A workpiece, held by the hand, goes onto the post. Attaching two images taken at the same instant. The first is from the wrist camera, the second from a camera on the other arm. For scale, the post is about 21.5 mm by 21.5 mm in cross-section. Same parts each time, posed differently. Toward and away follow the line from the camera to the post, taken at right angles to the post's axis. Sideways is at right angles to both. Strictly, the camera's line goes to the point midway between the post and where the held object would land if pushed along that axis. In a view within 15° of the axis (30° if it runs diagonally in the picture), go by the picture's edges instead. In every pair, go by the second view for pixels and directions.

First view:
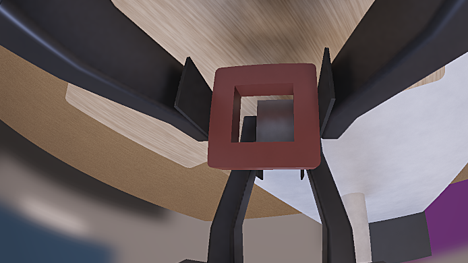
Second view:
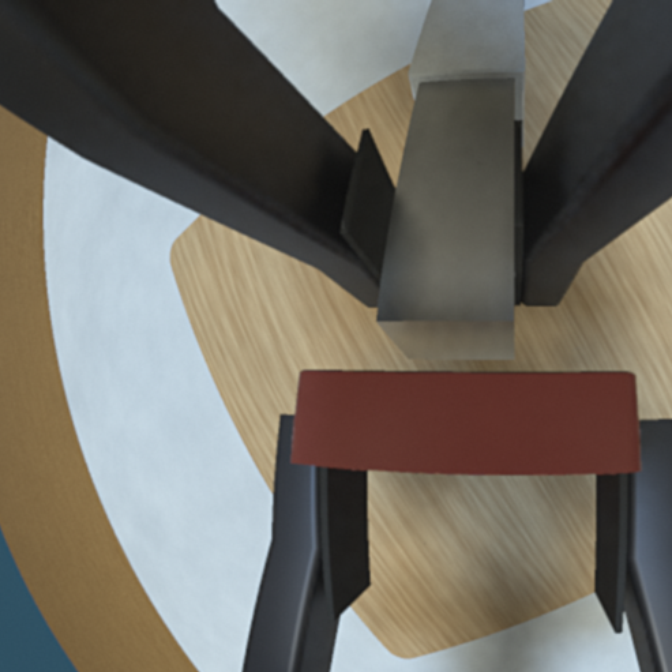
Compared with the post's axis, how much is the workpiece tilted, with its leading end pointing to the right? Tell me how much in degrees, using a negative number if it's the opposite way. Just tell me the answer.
0.0
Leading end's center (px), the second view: [475, 402]

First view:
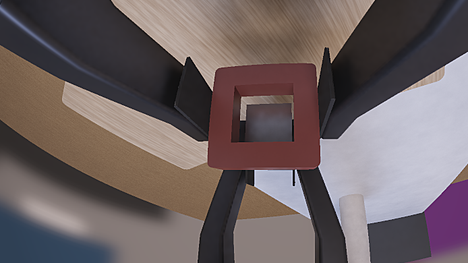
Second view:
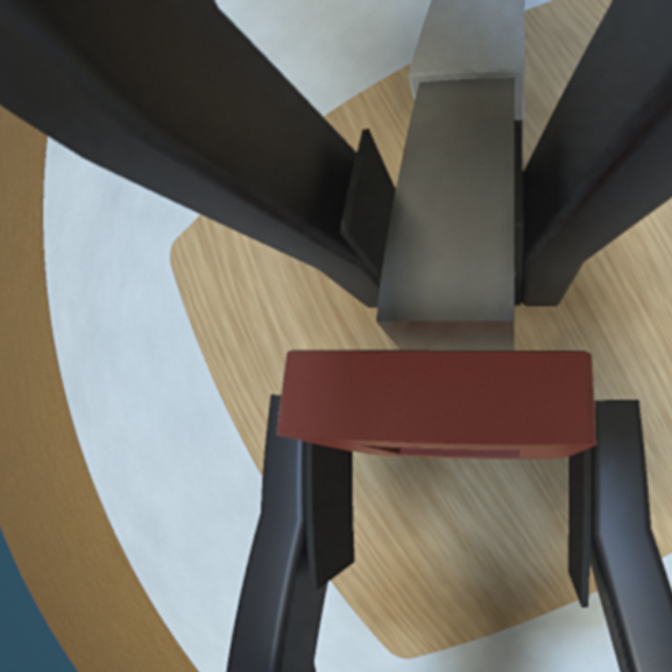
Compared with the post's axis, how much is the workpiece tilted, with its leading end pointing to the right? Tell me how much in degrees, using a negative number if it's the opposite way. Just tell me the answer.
0.0
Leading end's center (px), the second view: [451, 385]

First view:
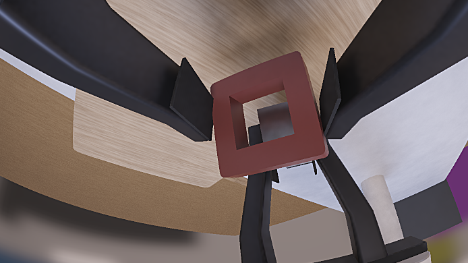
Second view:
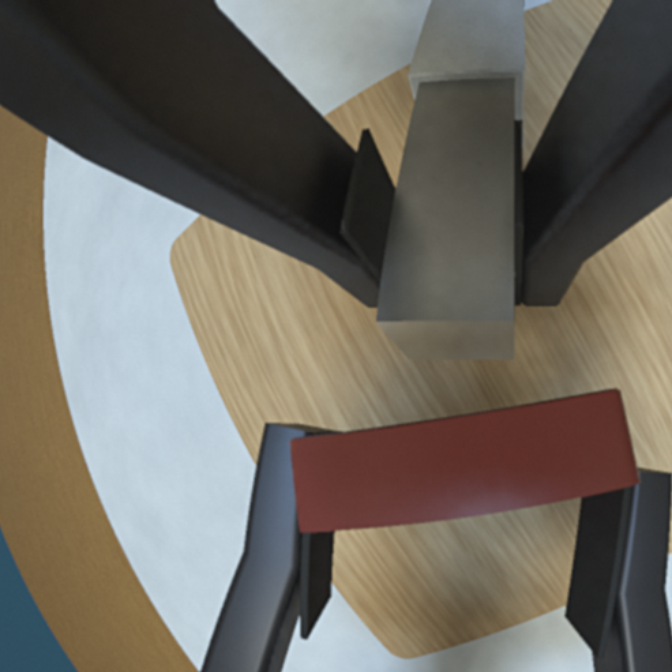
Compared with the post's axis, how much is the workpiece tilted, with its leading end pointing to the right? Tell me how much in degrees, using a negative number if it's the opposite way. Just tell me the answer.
-10.0
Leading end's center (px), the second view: [465, 433]

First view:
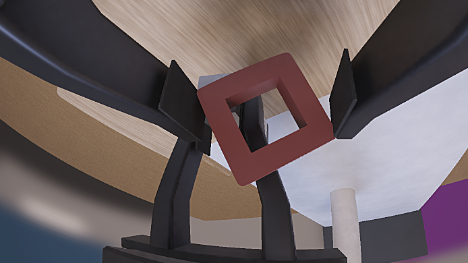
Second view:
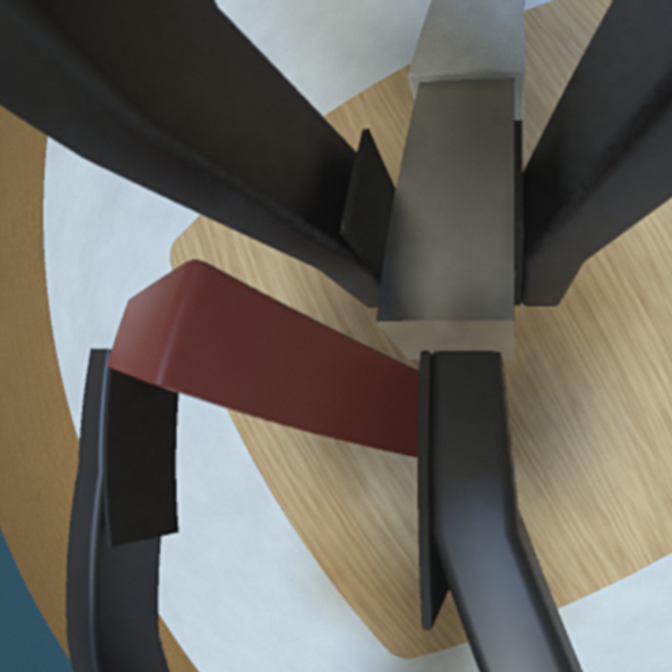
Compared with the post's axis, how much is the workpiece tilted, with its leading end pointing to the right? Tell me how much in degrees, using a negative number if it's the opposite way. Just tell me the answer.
8.6
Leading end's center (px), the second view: [270, 340]
